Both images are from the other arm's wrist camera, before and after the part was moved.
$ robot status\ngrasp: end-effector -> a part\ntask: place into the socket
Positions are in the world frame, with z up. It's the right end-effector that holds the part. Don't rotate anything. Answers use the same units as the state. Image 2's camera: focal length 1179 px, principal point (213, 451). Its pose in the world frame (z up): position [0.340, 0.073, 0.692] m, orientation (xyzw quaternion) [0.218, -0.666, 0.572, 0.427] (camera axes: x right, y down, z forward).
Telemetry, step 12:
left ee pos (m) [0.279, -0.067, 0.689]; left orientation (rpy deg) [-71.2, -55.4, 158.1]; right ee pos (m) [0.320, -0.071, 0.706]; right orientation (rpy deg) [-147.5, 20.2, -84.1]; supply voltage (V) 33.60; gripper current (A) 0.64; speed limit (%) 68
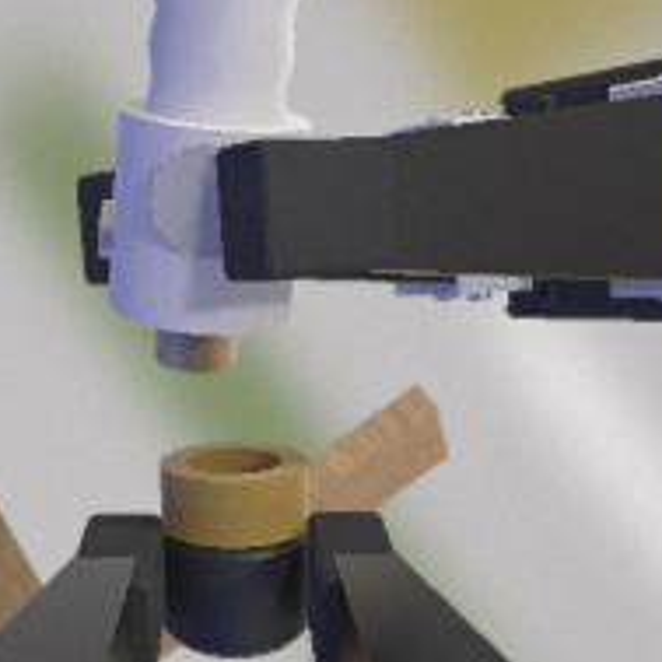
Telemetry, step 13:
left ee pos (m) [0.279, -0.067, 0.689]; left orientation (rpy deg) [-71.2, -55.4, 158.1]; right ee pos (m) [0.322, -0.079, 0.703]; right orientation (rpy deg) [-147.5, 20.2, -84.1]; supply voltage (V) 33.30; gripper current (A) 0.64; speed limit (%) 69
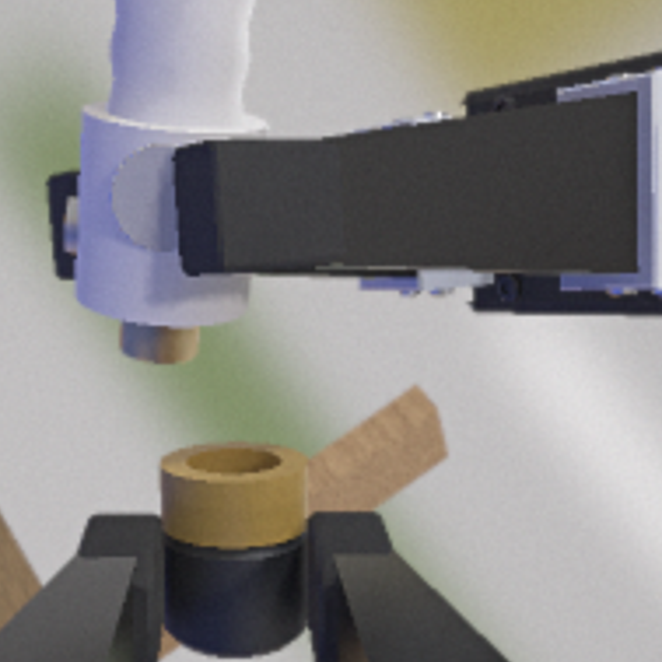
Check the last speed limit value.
69%

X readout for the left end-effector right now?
0.279 m

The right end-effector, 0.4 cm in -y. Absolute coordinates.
[0.322, -0.083, 0.703]
